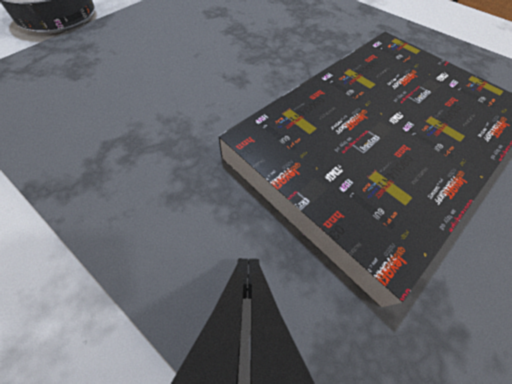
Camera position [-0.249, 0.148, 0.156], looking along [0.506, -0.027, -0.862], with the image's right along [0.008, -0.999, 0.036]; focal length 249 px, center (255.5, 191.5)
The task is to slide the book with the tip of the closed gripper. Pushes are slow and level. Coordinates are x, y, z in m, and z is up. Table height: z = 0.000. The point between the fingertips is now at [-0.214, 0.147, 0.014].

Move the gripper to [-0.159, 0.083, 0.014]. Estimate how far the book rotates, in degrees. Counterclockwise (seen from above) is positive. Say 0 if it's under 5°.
0
